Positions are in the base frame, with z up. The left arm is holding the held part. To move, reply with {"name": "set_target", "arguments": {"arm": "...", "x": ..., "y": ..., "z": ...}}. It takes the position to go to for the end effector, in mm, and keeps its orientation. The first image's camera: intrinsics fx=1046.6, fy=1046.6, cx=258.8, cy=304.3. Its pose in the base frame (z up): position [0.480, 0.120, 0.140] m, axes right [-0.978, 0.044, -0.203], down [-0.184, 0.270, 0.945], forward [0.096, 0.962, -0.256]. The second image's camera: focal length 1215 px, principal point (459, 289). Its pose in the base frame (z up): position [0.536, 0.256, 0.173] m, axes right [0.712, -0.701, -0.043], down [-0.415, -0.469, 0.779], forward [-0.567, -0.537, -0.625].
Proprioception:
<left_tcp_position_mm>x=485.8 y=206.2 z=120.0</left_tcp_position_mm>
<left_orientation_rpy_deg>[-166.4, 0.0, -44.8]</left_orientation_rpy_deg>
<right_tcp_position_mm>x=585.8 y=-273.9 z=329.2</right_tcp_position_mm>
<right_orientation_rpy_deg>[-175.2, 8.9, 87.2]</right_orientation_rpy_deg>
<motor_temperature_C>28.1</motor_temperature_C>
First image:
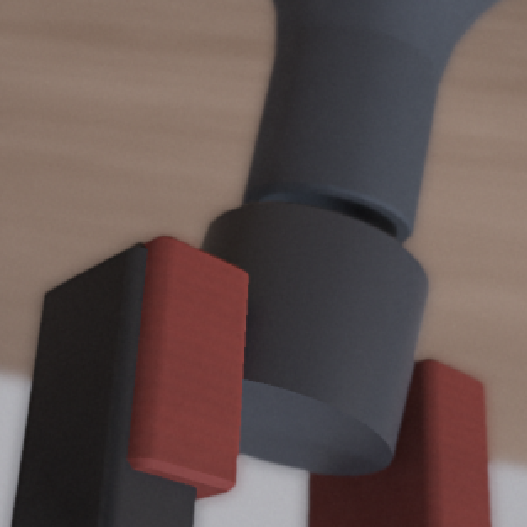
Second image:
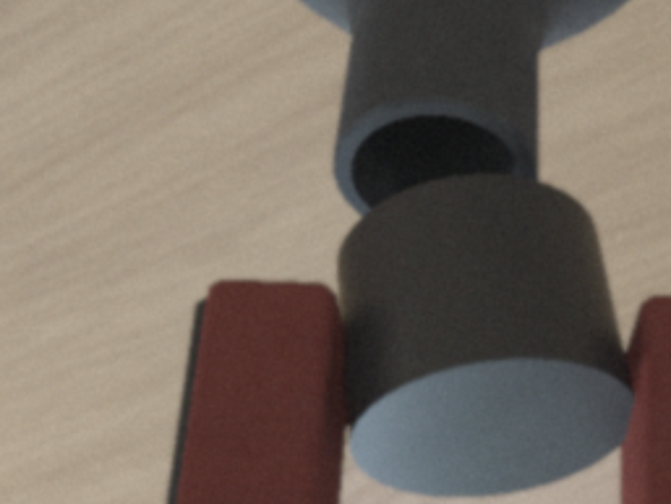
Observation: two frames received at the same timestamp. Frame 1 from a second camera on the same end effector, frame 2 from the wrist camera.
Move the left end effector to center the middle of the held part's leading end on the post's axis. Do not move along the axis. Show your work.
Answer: Now at x=485.8 y=206.2 z=120.0
Move by x=0.1 y=4.0 z=0.0
x: 485.8 + 0.1 = 485.9
y: 206.2 + 4.0 = 210.2
z: 120.0 + 0.0 = 120.0
So: {"name": "set_target", "arguments": {"arm": "left", "x": 485.9, "y": 210.2, "z": 120.0}}

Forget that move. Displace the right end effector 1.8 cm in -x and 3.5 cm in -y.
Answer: {"name": "set_target", "arguments": {"arm": "right", "x": 567.8, "y": -308.9, "z": 329.2}}
